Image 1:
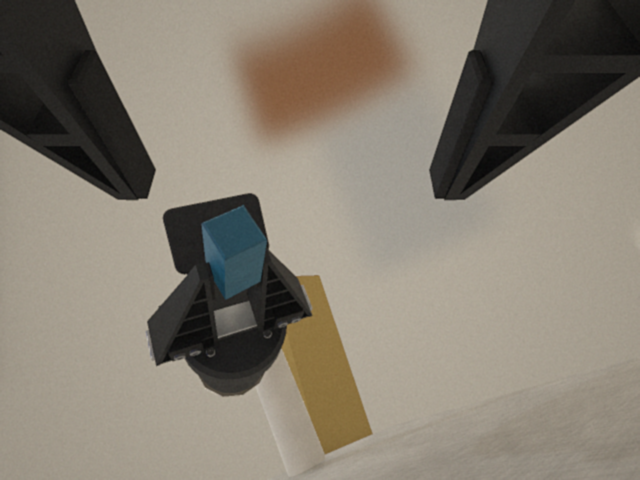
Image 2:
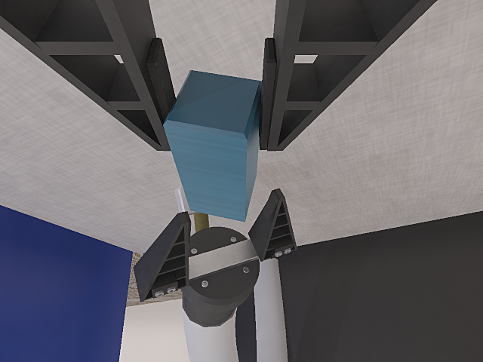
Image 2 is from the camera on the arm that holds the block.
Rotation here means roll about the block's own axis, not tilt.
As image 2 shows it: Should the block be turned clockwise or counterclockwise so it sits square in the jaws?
Counterclockwise

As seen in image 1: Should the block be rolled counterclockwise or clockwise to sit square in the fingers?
Clockwise
